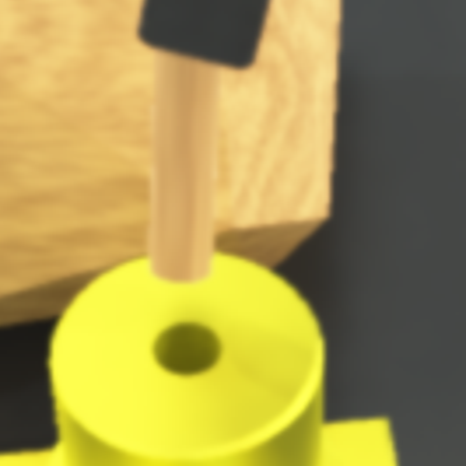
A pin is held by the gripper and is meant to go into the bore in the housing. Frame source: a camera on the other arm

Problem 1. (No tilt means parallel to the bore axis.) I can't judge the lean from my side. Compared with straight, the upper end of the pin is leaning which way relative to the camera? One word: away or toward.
away
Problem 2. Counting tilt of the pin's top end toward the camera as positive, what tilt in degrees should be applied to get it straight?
20°
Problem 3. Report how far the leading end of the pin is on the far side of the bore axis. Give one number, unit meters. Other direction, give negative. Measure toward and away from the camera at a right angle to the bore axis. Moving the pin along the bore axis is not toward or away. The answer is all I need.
0.0043
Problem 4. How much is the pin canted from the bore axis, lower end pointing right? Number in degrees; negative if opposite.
-5
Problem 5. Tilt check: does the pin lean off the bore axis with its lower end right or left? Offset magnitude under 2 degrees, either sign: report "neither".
left
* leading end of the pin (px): (180, 269)
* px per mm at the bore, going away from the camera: 11.0
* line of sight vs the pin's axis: 62 degrees
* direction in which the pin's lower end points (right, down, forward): [-0.06, 0.83, 0.55]
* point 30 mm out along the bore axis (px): (167, 27)
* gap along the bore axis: 0.0035 m
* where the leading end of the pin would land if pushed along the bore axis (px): (182, 302)
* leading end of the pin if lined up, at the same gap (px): (184, 316)
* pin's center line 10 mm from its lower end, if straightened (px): (174, 167)
